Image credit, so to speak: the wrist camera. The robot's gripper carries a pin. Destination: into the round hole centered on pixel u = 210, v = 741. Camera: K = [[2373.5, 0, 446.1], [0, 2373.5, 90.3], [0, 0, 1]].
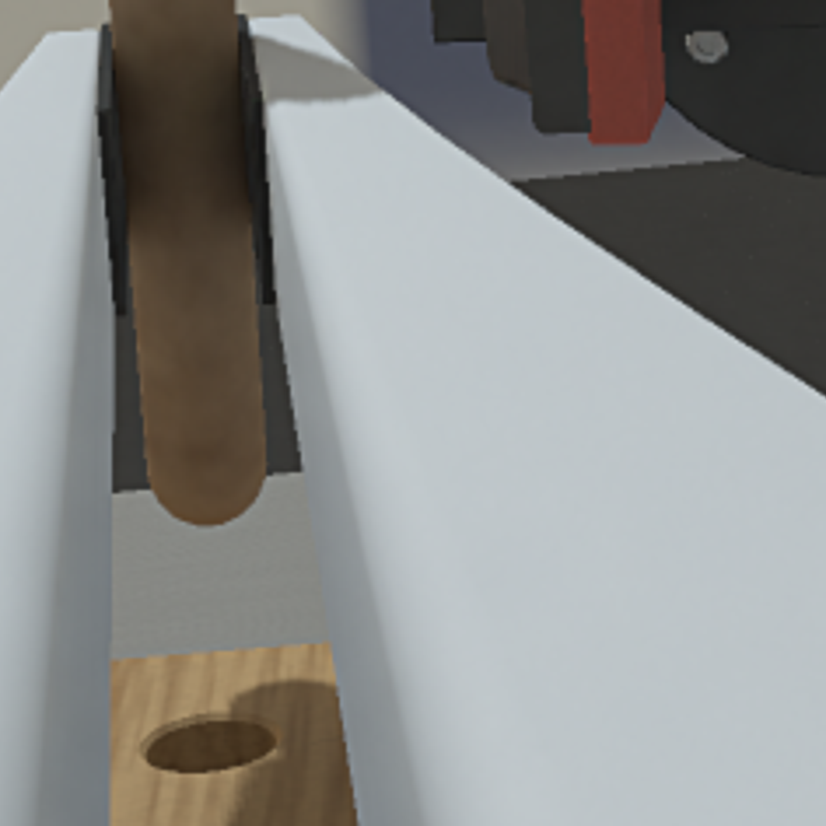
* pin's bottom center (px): x=211, y=519
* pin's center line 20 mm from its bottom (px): x=188, y=215
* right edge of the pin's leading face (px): x=238, y=516
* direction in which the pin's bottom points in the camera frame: [0.04, 0.96, 0.28]
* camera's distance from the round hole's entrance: 14.4 cm
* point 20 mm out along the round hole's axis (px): x=179, y=410
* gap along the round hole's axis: 9.8 mm
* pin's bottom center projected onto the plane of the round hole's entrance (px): x=224, y=668
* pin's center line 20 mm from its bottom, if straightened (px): x=182, y=204
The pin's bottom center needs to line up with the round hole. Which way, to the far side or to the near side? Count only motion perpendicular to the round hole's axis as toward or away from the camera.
near side
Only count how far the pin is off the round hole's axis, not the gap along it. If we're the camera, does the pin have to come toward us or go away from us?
toward us
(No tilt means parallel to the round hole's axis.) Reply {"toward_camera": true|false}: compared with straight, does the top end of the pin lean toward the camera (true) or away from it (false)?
{"toward_camera": true}
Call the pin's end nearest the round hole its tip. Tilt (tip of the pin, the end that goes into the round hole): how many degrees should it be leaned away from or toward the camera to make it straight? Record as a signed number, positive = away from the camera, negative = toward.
-7.5°
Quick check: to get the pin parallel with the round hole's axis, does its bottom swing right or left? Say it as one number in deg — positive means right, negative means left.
0.8
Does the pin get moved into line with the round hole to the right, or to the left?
left
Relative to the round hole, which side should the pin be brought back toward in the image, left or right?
Left
